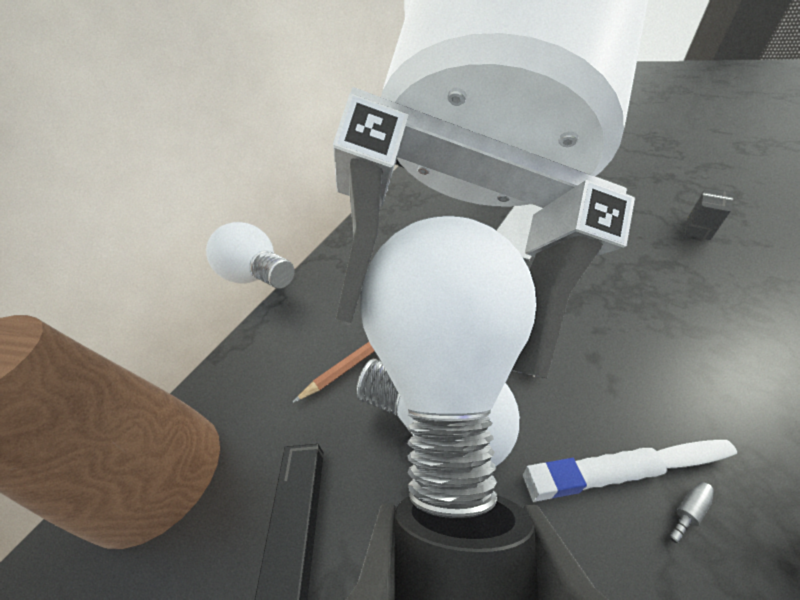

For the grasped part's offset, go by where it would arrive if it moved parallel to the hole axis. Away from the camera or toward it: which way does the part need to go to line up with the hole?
toward

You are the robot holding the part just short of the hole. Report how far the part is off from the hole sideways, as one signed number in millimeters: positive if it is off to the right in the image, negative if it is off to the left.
-2.7 mm

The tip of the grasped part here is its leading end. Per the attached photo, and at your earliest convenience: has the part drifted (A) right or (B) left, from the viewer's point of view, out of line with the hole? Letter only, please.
B

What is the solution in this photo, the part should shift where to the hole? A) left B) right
B
